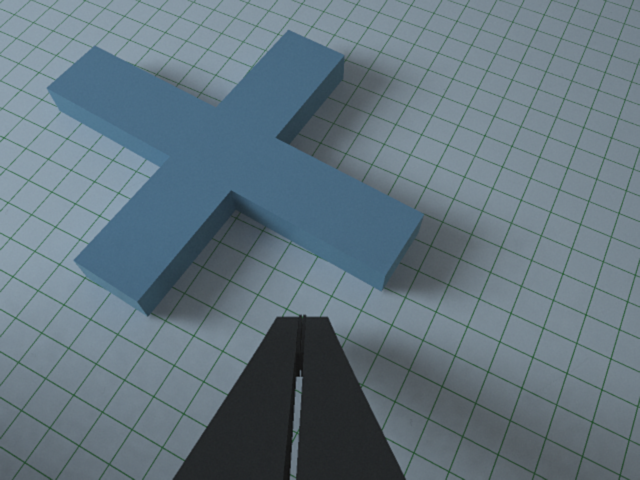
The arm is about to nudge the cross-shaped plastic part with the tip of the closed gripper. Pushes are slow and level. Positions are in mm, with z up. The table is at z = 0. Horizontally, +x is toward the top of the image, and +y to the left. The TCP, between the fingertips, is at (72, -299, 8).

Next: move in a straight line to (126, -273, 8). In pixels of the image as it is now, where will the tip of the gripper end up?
(230, 172)

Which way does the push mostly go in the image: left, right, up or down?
up

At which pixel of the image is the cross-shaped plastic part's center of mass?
(225, 157)

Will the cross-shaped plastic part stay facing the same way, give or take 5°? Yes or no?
Yes

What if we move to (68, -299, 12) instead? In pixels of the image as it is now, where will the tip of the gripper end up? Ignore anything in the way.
(302, 332)

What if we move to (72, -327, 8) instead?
(397, 325)

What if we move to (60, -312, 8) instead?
(349, 363)
